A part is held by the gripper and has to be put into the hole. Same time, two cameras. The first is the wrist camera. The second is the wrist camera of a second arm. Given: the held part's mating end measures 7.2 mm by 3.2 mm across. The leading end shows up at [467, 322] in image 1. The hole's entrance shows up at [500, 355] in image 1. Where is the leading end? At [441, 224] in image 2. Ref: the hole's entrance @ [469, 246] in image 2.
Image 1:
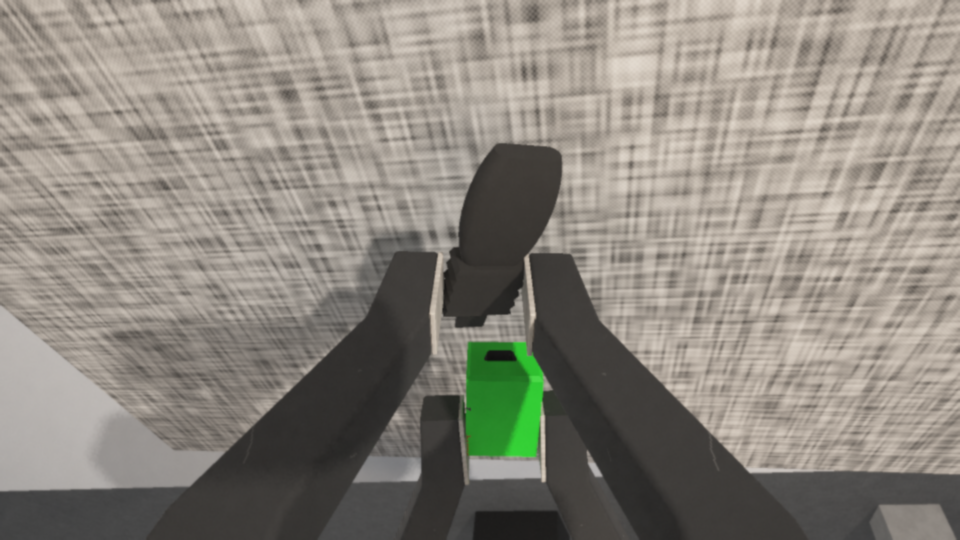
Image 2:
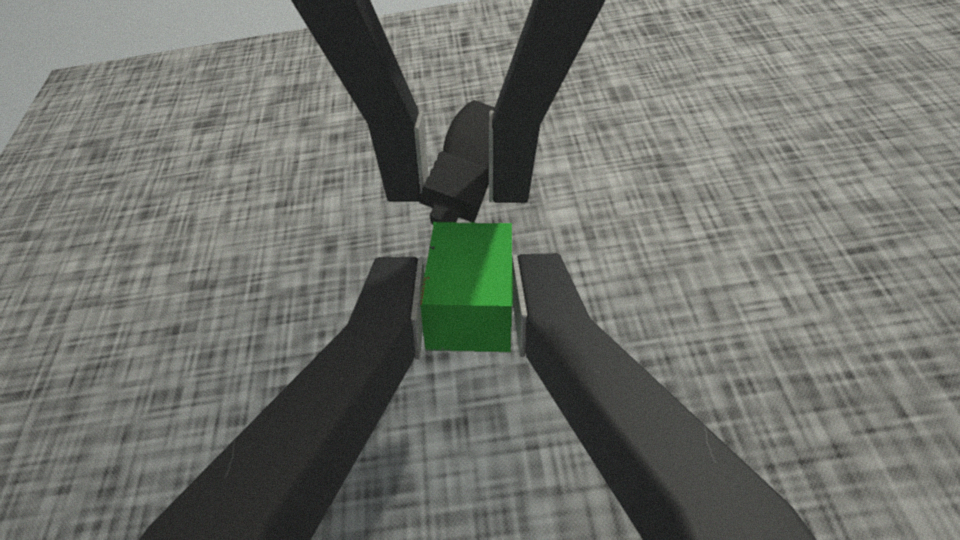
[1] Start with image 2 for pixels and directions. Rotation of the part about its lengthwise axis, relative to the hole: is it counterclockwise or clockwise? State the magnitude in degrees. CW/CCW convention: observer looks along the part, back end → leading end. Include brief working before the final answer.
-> Across its leading end, its midline runs from [428, 219] to [453, 228]
Matched to the hole, that would run from [428, 221] to [454, 226]
So it's rolled about 16° counterclockwise
Answer: 16 degrees counterclockwise
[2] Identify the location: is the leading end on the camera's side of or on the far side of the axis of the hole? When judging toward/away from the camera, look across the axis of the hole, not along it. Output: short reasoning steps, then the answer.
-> Image 2: leading end at [441, 224], hole at [469, 246]
Image 1: leading end at [467, 322], hole at [500, 355]
Let g be the gap along the axis, d the offset away from image 2's camera, and s the offset to the right in image 2
s ≈ -7.8 mm
In image 2 it looks 5.1 mm out along the axis: 0.63 g - 0.78 d - 0.04 s = 5.1
In image 1 it looks 7.4 mm out along the axis: 0.74 g + 0.66 d + 0.12 s = 7.4
Solving: g = 9.7 mm, d = 1.7 mm
Answer: far side
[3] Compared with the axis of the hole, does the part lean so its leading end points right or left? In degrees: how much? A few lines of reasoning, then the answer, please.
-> Leading end at [441, 224]
30 mm back along its center line: [472, 148]
If it were straight, that would be at [450, 164]
The difference has a component of 20.4 px right
At about 3.4 px/mm, that's 20.4 / 3.4 = 6.0 mm
Its back end leans asin(6.0 / 30) = 12° that way, so its leading end points left
Answer: 12 degrees left
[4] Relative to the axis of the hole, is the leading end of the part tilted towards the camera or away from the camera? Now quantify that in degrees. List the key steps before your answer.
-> Leading end at [441, 224]
30 mm back along its center line: [472, 148]
If it were straight, that would be at [450, 164]
The difference has a component of 20.9 px towards the camera
At about 3.01 px/mm, that's 20.9 / 3.01 = 6.9 mm
Its back end leans asin(6.9 / 30) = 13° that way, so its leading end points away from the camera
Answer: 13 degrees away
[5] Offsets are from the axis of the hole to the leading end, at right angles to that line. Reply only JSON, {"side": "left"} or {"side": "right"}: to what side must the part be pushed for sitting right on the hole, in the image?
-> {"side": "right"}
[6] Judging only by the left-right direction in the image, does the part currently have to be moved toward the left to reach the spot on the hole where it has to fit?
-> No
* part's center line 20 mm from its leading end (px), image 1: [488, 263]
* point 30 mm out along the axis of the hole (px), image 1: [504, 250]
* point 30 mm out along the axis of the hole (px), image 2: [475, 180]
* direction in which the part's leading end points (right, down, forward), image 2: [-0.26, 0.78, -0.57]
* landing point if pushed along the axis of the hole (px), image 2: [437, 247]
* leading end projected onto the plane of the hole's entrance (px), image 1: [468, 353]
